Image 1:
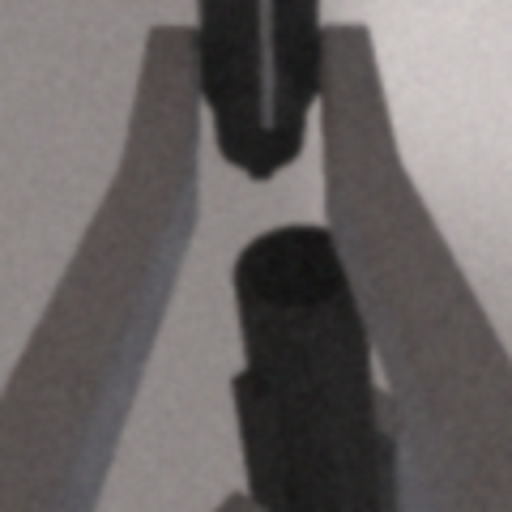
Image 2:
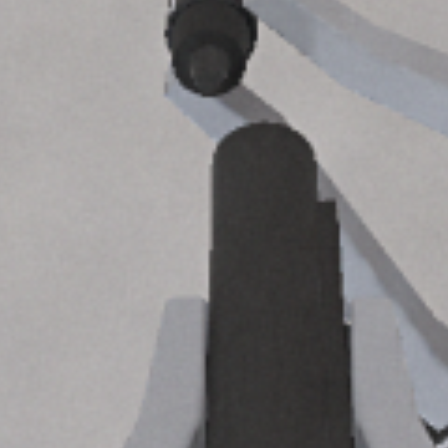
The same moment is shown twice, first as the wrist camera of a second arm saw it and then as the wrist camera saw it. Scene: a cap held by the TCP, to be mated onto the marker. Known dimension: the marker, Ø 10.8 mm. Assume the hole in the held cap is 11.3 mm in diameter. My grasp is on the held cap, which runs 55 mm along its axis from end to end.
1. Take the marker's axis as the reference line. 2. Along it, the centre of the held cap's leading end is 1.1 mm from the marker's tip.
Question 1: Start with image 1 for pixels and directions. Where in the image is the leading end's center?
x=297, y=268
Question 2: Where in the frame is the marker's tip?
x=260, y=171
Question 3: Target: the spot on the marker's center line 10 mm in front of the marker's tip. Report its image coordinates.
x=261, y=230
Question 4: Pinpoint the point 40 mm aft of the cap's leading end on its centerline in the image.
x=325, y=504
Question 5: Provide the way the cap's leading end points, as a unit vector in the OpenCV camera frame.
[-0.10, -0.81, -0.58]
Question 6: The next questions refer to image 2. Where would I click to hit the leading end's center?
x=264, y=162
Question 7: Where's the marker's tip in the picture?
x=208, y=82
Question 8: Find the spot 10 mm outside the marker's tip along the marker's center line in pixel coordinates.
x=205, y=122
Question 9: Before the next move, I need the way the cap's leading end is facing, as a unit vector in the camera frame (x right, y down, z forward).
[-0.01, -0.73, 0.69]
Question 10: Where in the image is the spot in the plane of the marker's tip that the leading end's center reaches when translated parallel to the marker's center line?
x=264, y=158
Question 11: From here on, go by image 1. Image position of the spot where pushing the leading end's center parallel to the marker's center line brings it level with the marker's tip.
x=297, y=261
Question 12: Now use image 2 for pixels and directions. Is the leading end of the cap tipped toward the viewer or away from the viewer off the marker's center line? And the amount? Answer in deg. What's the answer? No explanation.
toward, 7.3°
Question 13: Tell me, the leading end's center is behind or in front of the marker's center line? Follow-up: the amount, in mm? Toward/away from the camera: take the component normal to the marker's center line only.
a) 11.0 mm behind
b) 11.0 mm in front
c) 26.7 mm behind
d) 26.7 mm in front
a
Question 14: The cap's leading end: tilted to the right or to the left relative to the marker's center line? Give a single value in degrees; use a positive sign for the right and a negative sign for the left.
-0.9
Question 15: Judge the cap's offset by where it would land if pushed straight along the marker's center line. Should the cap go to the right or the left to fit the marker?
It should go to the left.
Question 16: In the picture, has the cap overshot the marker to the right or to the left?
It has overshot to the right.
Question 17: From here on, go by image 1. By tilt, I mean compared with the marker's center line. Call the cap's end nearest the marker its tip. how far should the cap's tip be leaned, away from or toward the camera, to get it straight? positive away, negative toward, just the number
-5.2°
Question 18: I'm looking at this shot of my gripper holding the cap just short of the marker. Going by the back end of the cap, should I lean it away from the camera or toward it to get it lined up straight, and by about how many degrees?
Away from the camera, 5.2°
